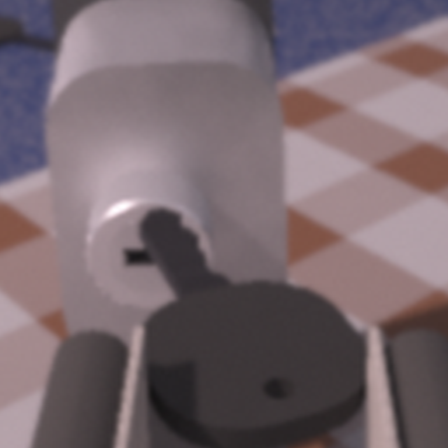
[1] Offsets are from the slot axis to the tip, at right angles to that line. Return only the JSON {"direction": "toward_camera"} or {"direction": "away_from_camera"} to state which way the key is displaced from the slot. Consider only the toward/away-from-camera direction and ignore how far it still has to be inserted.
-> {"direction": "toward_camera"}

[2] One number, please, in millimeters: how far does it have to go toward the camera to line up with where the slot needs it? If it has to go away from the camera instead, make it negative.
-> -12 mm

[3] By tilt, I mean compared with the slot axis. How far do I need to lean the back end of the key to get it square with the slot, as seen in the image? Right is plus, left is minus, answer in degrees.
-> -20°

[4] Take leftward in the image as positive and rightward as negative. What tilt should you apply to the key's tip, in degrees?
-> -20°
